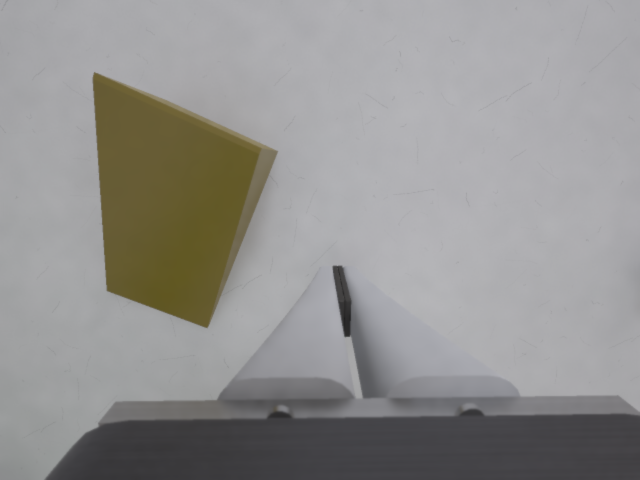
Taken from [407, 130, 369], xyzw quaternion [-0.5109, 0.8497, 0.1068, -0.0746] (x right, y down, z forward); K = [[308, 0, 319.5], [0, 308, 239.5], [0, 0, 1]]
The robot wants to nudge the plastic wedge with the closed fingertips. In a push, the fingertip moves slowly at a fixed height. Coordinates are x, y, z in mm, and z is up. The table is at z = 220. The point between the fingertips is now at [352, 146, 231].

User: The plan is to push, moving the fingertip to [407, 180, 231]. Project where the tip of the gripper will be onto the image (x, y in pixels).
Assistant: [216, 212]

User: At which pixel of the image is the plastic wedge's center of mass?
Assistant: [185, 201]

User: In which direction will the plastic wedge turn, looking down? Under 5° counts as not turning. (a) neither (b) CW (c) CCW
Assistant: a
